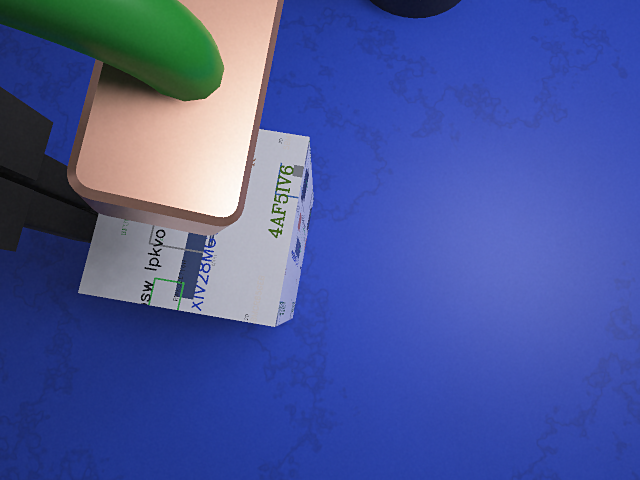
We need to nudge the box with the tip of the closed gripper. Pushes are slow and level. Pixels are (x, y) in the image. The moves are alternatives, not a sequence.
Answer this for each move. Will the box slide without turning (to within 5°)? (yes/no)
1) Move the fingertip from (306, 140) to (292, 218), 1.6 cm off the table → no
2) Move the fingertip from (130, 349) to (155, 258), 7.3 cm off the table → no
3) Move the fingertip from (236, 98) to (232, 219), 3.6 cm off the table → yes
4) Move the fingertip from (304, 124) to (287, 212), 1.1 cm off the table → no
